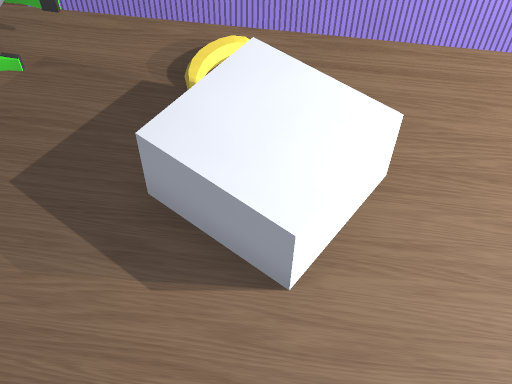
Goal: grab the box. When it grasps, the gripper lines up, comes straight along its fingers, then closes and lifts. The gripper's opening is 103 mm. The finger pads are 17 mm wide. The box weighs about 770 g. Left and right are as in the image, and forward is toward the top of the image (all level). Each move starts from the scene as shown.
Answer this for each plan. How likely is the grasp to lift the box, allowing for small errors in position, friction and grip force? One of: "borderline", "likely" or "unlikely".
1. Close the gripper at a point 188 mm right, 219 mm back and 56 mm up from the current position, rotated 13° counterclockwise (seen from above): unlikely
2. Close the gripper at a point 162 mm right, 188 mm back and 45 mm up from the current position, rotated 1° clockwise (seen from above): unlikely
